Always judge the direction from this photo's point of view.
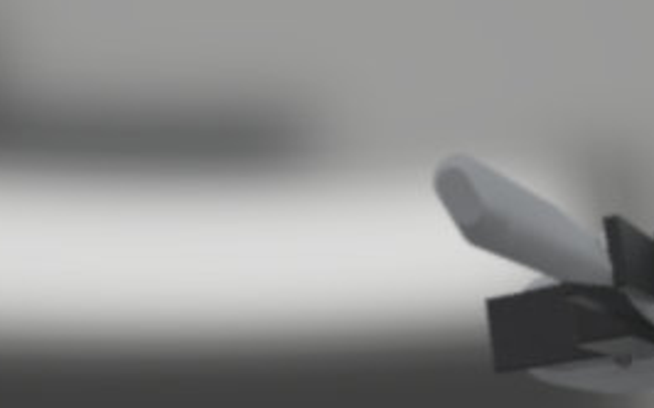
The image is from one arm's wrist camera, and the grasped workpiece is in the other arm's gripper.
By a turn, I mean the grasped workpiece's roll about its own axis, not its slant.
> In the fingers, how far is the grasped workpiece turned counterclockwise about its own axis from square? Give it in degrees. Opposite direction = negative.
+23.2
